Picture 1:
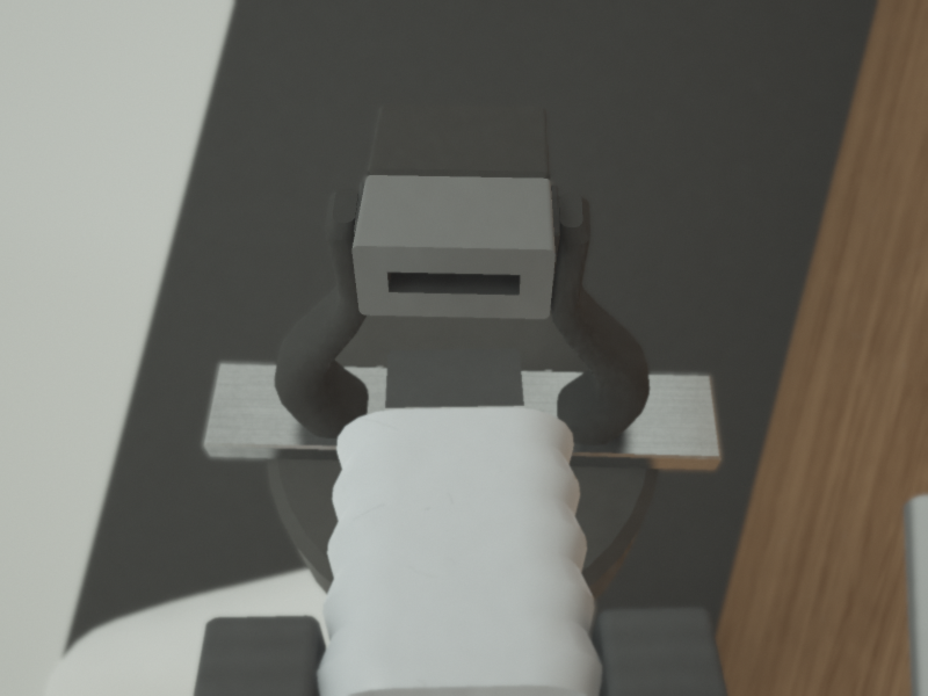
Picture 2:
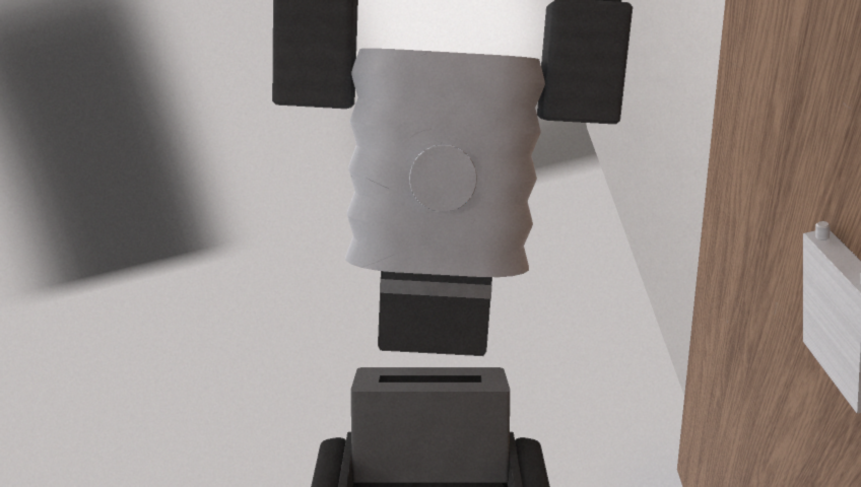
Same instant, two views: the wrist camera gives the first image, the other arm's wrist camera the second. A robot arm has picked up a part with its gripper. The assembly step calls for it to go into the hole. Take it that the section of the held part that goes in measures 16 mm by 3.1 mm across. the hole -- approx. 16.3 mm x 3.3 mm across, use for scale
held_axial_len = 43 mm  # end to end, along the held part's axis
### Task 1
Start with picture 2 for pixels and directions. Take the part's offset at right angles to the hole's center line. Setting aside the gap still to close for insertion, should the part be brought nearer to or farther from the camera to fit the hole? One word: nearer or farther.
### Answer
farther
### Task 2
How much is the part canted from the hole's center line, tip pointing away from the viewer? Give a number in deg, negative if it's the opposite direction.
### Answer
3
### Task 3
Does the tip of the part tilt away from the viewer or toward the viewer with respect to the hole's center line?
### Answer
Away
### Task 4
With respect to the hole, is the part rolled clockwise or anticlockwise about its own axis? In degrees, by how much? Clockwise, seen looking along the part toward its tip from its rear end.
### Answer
0°
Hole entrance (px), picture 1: [453, 283]
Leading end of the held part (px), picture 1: [453, 357]
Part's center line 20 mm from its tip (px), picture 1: [456, 498]
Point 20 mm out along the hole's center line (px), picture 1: [446, 407]
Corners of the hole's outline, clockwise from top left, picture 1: [387, 272], [520, 274], [519, 295], [388, 292]
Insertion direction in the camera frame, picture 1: [0.03, -0.71, 0.70]
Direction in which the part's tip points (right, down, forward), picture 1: [-0.02, -0.75, 0.66]
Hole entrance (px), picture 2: [430, 379]
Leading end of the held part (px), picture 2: [431, 350]
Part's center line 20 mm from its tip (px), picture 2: [439, 218]
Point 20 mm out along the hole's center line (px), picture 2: [430, 255]
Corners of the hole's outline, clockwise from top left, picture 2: [379, 375], [481, 375], [482, 382], [378, 382]
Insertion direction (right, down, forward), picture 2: [0.00, 0.99, 0.16]
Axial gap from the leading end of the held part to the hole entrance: 6.7 mm
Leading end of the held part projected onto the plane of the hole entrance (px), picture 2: [431, 392]
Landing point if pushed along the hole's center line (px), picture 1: [455, 319]
